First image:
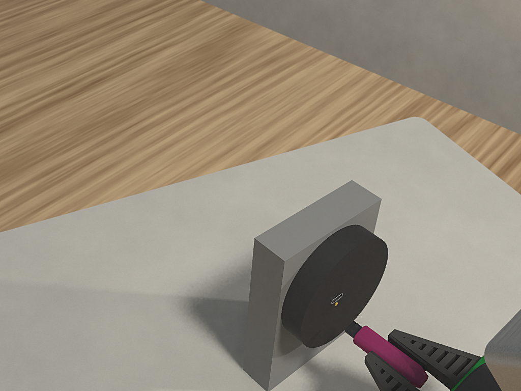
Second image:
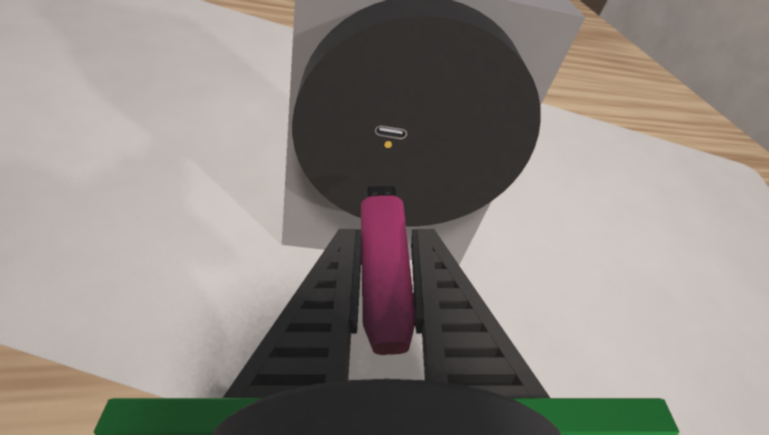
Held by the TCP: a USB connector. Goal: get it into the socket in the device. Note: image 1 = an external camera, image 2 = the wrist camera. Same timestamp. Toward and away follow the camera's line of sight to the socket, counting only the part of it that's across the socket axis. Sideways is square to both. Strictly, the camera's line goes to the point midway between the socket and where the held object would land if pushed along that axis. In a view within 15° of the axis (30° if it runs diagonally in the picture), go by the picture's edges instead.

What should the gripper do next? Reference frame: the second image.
Roll the USB connector 11.6° clockwise, as seen from its rear end. Move the USB connector 3.4 mm to the right and 11.0 mm toward the viewer. Then push it straight in.

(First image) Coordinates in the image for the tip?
(349, 326)

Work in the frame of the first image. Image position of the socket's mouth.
(337, 298)

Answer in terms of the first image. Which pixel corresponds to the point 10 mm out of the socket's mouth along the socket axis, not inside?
(351, 309)

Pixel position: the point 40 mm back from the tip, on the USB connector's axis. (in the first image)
(410, 372)

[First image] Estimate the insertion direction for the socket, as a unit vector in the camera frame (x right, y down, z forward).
[-0.69, -0.49, 0.53]

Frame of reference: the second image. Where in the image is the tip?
(380, 188)

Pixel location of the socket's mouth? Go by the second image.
(391, 132)

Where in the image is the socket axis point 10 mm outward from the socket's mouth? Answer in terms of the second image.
(392, 153)

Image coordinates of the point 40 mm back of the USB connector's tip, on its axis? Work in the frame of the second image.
(388, 312)

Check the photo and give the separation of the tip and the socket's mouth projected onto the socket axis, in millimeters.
11.7 mm

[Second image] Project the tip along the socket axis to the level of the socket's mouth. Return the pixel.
(380, 163)

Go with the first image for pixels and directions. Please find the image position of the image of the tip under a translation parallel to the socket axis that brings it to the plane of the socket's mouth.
(333, 313)
